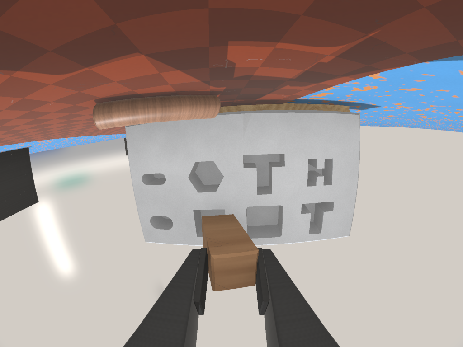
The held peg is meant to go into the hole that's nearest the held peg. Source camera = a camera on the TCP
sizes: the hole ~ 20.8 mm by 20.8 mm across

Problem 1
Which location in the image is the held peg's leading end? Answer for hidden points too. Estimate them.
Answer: [217, 229]

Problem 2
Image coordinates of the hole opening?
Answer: [210, 223]

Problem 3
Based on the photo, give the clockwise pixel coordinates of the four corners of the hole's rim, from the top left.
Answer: [193, 209], [224, 209], [227, 237], [197, 237]

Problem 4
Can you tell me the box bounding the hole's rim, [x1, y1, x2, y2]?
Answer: [193, 209, 227, 237]

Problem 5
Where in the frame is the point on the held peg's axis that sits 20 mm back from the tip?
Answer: [223, 244]

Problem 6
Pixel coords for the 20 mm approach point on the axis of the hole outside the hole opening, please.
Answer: [204, 240]

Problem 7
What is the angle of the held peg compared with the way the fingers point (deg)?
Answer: 21.6°

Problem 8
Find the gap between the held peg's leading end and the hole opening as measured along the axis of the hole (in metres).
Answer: 0.005 m

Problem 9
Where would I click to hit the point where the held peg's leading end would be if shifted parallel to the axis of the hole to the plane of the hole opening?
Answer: [218, 225]

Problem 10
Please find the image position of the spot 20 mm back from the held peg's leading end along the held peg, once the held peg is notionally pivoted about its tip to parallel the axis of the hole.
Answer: [212, 246]

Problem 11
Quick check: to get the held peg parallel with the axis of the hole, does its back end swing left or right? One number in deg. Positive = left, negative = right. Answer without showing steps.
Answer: +14.8

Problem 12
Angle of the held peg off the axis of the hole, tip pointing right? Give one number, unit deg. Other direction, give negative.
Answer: -14.8

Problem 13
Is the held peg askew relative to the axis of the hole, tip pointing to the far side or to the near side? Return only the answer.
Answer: Far side

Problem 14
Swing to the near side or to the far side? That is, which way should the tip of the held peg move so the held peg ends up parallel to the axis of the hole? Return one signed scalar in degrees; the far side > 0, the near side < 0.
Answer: -9.5

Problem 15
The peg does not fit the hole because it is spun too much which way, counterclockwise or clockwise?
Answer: clockwise

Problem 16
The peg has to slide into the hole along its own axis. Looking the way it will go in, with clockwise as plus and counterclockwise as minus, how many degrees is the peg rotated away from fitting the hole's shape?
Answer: +4.2°
